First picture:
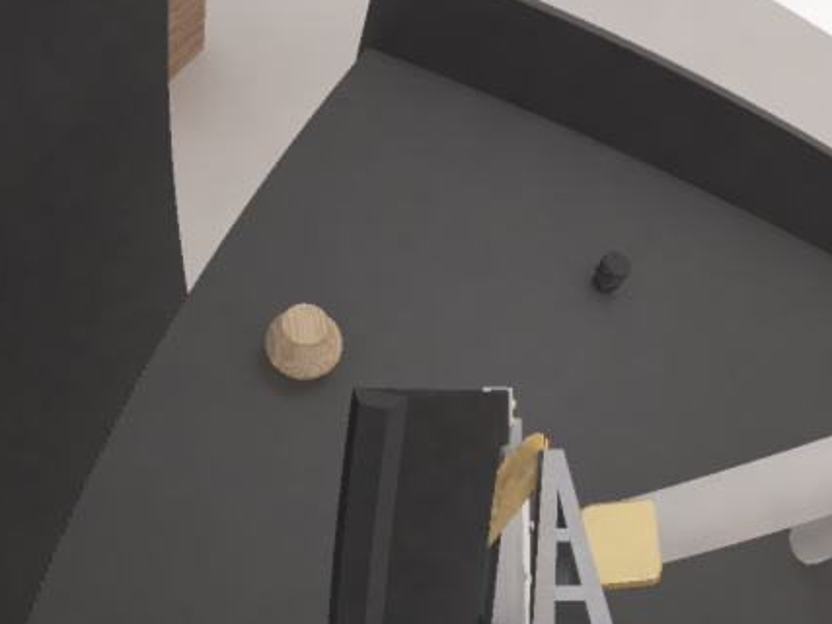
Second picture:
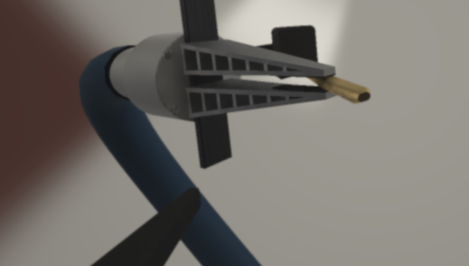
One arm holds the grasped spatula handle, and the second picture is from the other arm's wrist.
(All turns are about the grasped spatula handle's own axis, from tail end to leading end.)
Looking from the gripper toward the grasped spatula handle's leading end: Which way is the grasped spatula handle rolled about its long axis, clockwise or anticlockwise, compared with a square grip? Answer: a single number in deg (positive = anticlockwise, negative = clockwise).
-7.9
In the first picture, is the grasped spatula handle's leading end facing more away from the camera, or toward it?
away
